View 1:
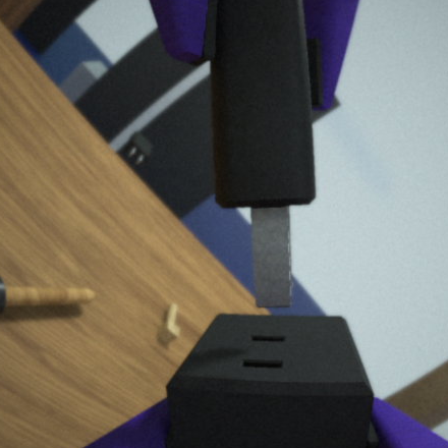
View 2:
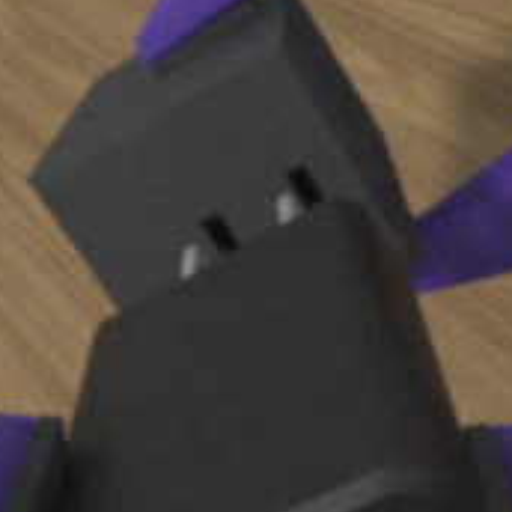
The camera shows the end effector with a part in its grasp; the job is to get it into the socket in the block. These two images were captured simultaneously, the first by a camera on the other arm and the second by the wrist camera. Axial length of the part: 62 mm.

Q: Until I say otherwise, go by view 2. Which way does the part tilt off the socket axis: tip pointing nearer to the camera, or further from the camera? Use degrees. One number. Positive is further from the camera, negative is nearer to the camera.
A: -1.7
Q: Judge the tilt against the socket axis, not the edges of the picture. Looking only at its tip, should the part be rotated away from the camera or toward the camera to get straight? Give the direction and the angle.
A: Away from the camera, 1.7°
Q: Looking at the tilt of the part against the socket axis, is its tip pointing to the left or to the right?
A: left
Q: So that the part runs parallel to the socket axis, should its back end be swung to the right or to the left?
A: left
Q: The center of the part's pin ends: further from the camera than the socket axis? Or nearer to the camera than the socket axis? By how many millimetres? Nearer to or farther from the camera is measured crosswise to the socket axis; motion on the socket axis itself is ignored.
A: 1 mm nearer
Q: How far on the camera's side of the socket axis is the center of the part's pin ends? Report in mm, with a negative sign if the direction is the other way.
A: 1
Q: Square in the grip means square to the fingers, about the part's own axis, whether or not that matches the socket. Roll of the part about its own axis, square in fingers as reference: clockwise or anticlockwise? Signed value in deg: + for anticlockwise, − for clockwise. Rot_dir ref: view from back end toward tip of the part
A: 32.0
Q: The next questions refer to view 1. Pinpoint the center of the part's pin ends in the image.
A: [275, 297]
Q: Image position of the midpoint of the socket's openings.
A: [264, 350]
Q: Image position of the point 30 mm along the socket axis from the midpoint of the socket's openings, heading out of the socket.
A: [264, 201]
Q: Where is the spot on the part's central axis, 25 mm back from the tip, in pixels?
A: [270, 168]
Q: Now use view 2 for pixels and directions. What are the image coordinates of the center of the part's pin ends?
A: [250, 241]
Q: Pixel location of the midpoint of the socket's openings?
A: [266, 217]
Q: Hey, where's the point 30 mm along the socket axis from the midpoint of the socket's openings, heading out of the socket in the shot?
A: [264, 328]
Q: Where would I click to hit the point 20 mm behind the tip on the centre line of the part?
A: [252, 326]
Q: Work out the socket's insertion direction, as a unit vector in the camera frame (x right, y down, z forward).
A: [0.05, -0.19, 0.98]
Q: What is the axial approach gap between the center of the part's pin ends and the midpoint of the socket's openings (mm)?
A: 11
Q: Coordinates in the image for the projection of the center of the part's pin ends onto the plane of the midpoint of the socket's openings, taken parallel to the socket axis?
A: [252, 207]
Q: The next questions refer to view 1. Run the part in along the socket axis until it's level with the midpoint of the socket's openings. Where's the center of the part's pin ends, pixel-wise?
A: [275, 348]
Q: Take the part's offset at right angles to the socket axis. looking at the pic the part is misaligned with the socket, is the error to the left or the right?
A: to the right
